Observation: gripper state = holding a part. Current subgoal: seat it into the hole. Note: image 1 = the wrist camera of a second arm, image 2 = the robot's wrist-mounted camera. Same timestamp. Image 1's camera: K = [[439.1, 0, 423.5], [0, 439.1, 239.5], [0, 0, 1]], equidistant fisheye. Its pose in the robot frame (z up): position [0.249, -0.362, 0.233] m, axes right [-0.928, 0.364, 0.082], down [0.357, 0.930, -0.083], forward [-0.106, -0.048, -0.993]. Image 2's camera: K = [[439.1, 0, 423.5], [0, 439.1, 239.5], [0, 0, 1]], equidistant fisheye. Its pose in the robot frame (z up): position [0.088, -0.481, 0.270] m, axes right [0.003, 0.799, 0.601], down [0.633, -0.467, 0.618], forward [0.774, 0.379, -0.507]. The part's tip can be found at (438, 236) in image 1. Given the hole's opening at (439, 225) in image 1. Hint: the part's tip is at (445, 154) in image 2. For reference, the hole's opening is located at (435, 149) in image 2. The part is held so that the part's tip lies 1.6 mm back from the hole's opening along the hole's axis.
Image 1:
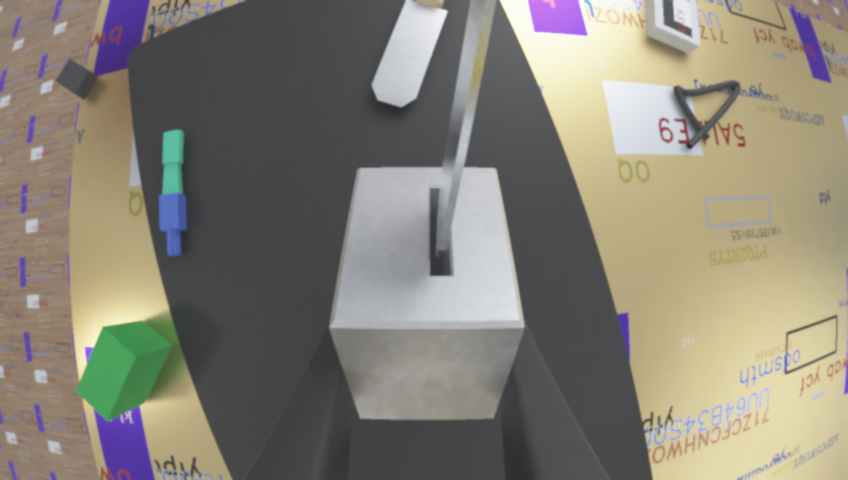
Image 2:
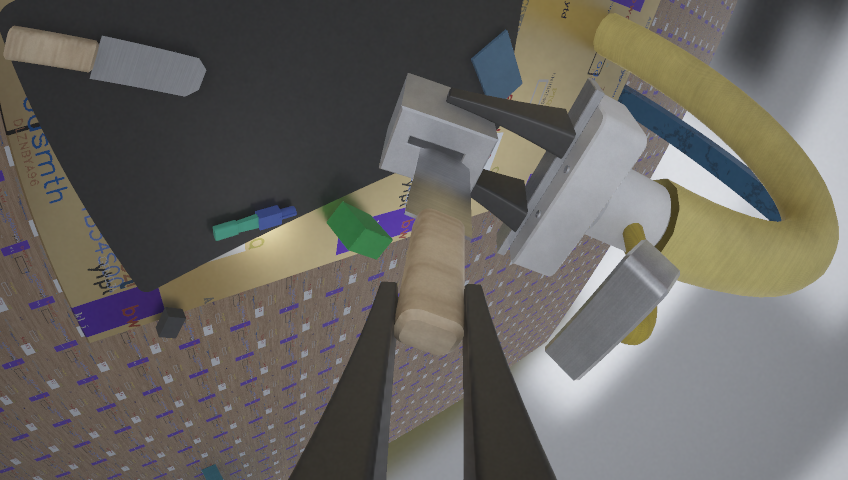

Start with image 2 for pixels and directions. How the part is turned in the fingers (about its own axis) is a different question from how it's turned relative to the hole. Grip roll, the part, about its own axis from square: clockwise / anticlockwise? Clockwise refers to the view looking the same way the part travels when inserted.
Clockwise
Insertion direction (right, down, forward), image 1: [0.00, 0.70, 0.71]
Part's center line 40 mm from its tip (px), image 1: (469, 67)

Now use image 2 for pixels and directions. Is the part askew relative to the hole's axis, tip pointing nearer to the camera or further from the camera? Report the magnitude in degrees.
Further, 9°
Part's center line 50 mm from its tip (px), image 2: (441, 197)

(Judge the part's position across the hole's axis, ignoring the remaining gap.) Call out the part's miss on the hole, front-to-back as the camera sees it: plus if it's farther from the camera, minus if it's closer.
+2.3 mm

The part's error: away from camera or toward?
Away from the camera.
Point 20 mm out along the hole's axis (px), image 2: (435, 169)

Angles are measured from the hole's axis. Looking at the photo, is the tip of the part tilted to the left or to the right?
To the right.
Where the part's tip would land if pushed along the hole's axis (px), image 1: (438, 241)

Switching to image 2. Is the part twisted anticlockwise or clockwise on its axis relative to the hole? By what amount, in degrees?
Clockwise, 3°
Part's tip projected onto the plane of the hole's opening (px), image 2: (445, 152)
